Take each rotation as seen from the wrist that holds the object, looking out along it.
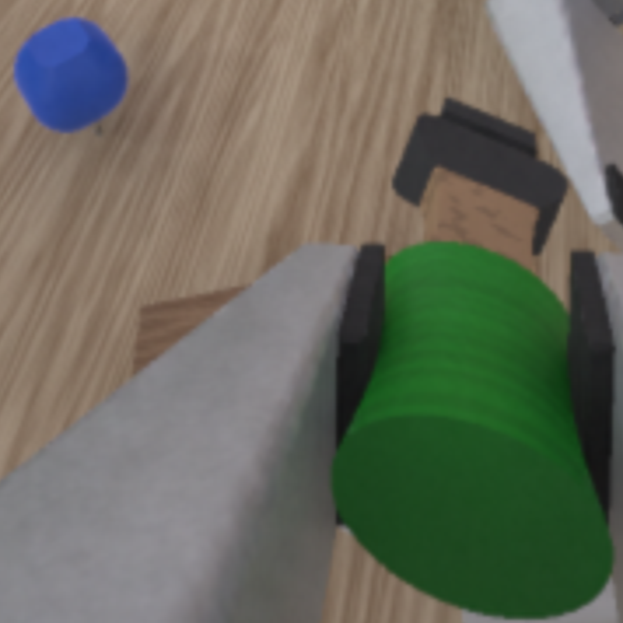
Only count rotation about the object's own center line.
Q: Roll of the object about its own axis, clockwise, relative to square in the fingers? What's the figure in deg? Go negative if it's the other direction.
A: 21
